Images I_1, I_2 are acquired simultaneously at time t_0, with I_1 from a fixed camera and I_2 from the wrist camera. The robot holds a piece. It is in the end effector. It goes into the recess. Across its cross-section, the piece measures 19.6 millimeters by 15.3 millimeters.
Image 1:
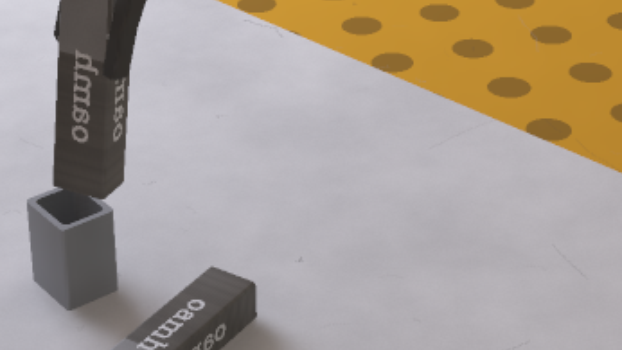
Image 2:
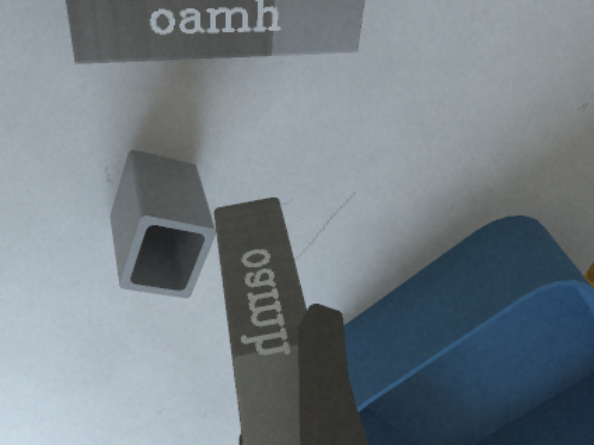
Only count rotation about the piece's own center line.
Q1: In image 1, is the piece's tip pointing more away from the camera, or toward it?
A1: Away
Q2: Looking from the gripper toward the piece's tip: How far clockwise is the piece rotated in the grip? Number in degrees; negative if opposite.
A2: -30
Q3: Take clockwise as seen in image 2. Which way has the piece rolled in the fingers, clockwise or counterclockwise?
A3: Counterclockwise
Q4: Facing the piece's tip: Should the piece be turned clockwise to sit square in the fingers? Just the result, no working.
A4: No
